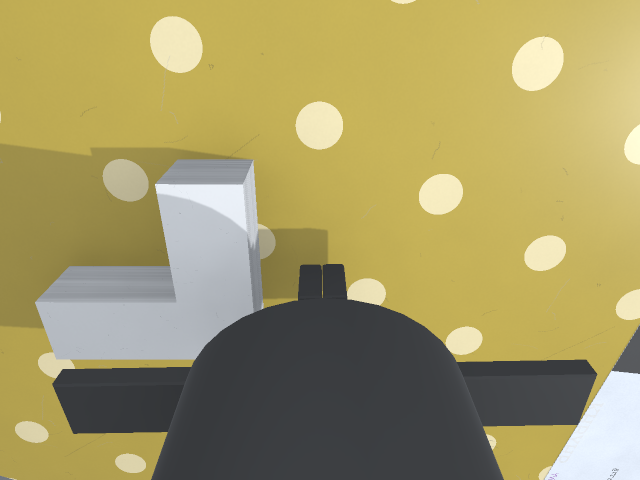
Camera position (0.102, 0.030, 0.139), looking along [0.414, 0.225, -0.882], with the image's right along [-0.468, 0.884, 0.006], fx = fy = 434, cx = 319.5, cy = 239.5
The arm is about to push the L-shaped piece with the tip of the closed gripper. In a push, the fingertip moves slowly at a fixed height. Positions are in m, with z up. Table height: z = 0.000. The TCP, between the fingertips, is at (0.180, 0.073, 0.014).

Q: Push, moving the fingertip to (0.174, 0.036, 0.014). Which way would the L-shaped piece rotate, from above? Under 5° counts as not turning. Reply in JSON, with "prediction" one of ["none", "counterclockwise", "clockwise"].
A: {"prediction": "counterclockwise"}

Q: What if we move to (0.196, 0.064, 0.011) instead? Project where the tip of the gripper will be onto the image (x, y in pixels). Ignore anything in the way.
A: (281, 313)
